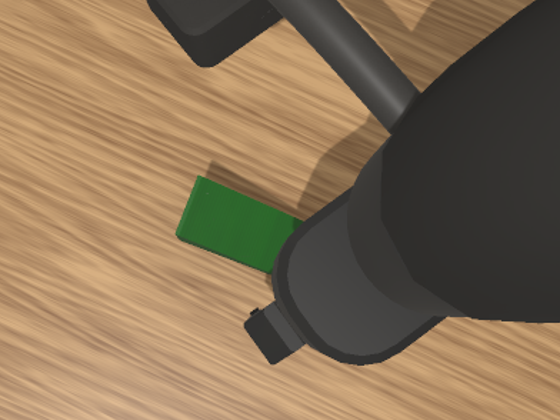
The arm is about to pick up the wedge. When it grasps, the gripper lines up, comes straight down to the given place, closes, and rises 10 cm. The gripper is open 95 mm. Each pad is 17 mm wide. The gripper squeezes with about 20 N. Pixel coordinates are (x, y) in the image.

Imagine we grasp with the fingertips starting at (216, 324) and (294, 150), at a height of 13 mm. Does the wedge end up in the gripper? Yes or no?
Yes
